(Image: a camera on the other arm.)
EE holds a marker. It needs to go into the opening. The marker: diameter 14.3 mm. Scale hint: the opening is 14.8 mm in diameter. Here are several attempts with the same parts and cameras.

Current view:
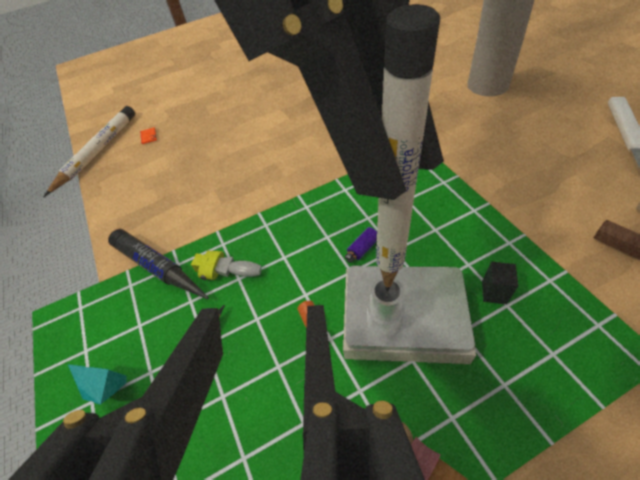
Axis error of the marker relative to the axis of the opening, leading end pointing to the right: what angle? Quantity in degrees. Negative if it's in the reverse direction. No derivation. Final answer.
0
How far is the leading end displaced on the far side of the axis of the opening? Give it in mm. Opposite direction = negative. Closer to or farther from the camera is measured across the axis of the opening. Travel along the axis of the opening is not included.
0.0
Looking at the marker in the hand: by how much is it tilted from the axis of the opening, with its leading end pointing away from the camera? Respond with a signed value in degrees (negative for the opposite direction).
0
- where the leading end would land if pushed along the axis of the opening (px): (387, 290)
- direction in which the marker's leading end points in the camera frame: [0.09, 0.60, 0.79]

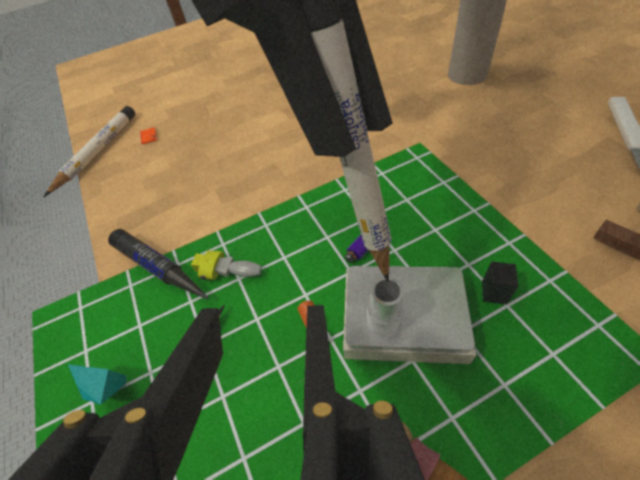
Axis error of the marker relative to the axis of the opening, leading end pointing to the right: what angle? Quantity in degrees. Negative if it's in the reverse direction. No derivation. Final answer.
13
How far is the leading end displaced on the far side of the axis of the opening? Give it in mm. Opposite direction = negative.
2.5
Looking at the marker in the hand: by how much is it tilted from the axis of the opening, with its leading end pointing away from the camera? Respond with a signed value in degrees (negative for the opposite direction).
-11
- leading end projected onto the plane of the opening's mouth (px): (387, 286)
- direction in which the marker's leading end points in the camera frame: [0.28, 0.74, 0.61]
